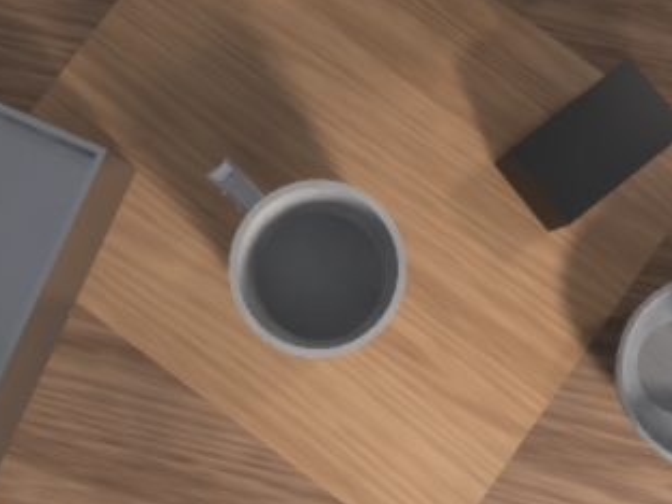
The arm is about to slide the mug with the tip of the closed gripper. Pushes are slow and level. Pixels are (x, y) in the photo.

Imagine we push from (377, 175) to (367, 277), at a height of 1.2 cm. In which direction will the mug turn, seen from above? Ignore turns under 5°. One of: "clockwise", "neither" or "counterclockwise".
clockwise
